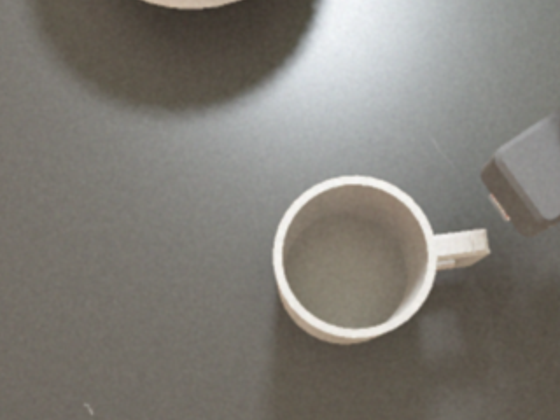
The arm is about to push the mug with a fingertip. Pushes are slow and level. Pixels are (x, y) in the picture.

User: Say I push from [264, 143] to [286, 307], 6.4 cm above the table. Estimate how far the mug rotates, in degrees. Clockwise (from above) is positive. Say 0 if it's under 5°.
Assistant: -36

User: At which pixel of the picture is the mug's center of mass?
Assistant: [360, 266]
